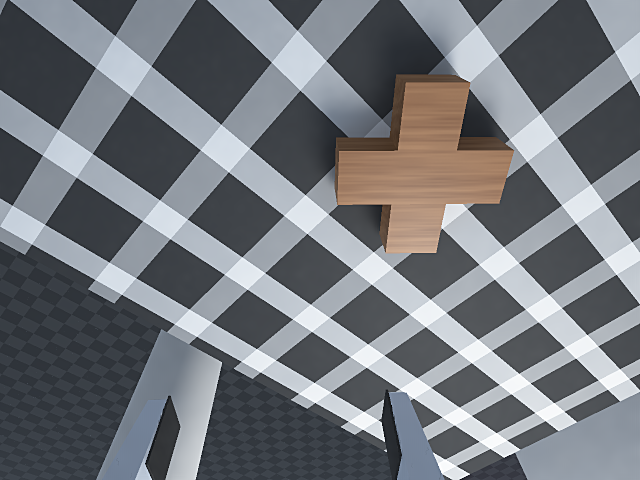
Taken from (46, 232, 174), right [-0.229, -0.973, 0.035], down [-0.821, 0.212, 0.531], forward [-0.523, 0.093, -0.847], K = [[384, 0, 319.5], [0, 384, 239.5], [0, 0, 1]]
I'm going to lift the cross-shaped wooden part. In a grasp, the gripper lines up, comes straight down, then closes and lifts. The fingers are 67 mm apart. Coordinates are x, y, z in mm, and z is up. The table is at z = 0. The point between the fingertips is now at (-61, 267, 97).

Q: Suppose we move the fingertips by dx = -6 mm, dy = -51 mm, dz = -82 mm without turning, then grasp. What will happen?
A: It's held firmly, and lifts cleanly.

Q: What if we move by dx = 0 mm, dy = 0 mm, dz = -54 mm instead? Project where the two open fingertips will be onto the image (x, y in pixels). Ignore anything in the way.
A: (210, 299) and (362, 296)

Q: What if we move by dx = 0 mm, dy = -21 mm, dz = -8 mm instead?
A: (240, 378) and (438, 372)

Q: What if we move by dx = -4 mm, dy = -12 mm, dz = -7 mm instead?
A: (219, 392) and (416, 386)

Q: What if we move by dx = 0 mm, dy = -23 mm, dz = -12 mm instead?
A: (250, 367) and (443, 362)

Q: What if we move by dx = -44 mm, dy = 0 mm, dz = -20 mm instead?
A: (233, 428) and (389, 423)

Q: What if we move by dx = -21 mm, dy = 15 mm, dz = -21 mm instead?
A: (177, 400) and (344, 395)

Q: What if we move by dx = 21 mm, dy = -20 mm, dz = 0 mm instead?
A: (208, 356) and (439, 350)

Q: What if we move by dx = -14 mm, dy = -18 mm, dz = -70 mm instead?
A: (263, 292) and (399, 289)
